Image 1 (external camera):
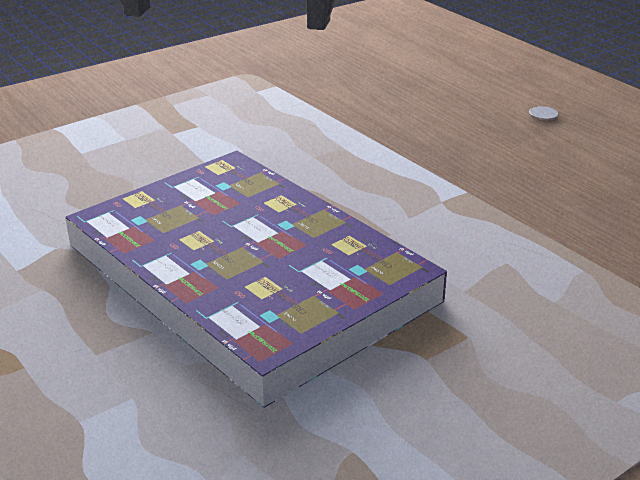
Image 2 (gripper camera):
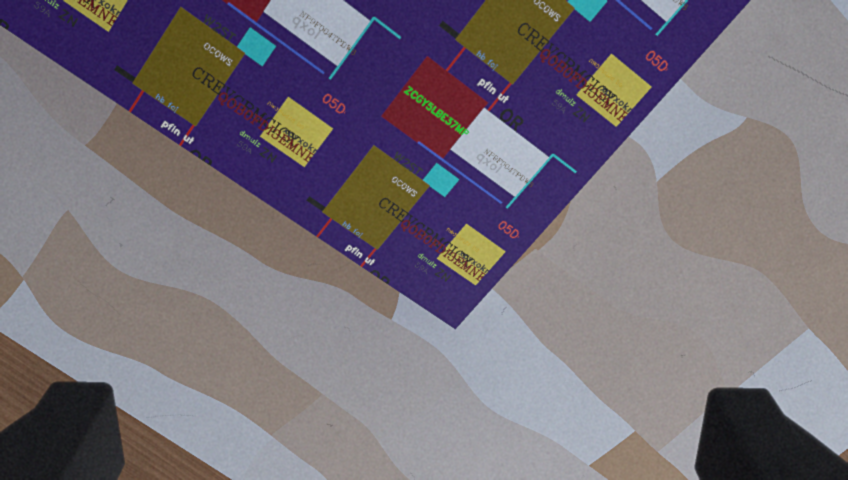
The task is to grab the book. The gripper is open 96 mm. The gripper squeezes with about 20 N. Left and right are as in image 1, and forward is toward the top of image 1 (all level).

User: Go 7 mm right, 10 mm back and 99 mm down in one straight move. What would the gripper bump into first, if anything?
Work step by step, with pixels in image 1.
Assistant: Path of the gripper's tip: (226, 17) to (246, 180)
Height above the table: 128 mm to 29 mm
Nothing is in the way.
Answer: Nothing
